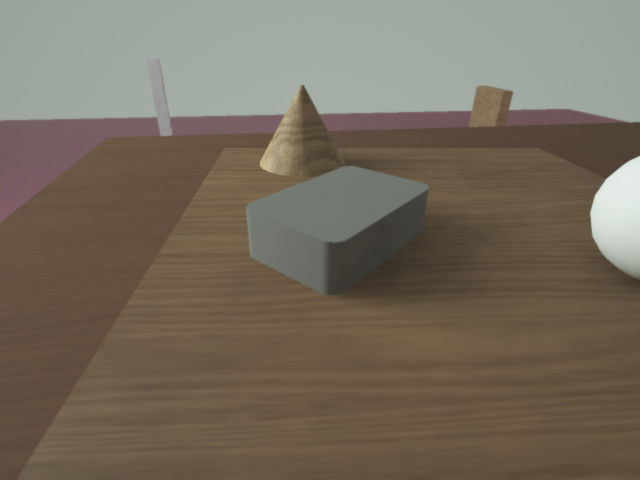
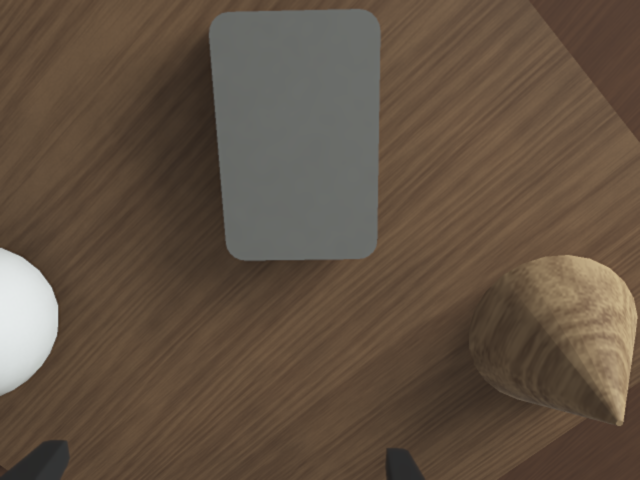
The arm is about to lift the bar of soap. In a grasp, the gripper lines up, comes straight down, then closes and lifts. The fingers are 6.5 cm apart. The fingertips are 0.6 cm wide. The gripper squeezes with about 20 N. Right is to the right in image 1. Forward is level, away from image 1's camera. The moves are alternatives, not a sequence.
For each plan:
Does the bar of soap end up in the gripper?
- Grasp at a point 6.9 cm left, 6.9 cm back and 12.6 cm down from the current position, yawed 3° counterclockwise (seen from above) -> No
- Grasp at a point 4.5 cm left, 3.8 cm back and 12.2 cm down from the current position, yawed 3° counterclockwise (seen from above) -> Yes
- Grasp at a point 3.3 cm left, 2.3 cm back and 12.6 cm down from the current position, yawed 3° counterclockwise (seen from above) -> Yes
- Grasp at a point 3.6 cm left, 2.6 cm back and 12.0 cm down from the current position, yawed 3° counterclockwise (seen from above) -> Yes
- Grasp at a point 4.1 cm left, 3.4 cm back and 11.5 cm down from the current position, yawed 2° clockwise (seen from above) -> Yes
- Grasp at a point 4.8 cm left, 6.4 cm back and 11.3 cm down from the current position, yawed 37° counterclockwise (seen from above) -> No
